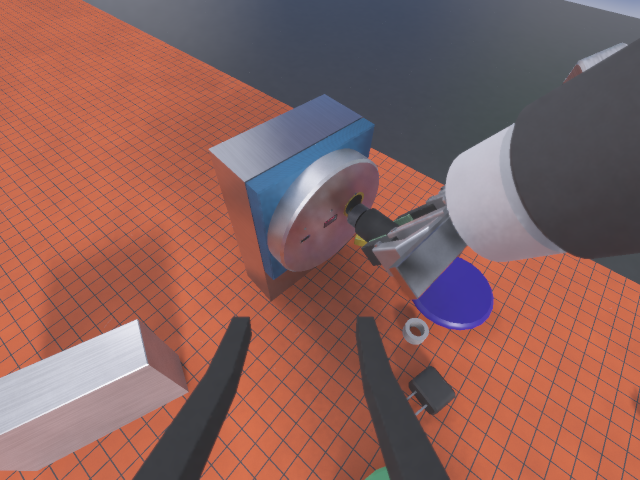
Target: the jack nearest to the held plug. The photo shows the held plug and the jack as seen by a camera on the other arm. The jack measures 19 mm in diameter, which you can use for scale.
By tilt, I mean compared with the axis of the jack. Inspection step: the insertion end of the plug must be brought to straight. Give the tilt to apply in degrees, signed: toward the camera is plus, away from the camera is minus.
5°
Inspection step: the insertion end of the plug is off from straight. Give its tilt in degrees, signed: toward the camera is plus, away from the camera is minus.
-5°
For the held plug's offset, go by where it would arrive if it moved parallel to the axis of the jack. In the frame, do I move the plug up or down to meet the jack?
up
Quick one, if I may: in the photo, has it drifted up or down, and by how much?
Down, 5.0 mm
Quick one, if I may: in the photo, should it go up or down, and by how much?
Up, 5.0 mm
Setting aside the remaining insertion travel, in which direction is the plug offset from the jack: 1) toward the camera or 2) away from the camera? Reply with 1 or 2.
1
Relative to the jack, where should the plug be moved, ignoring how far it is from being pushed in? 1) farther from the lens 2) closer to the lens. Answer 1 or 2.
1
